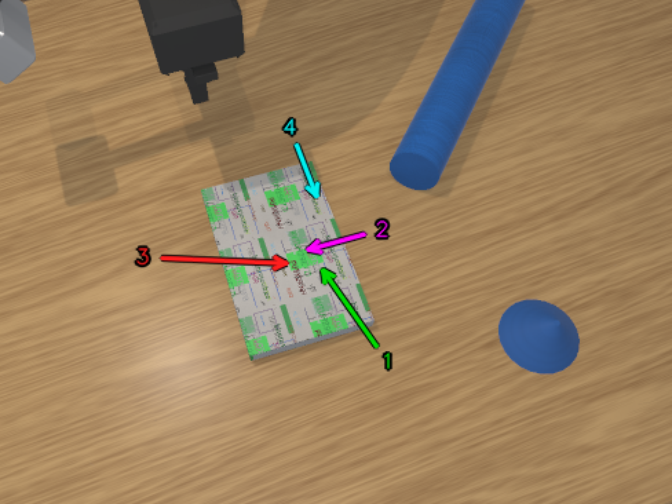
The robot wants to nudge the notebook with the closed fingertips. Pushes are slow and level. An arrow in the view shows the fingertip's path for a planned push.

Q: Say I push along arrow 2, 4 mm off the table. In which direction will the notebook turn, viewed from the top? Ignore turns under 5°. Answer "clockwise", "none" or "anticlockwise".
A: none
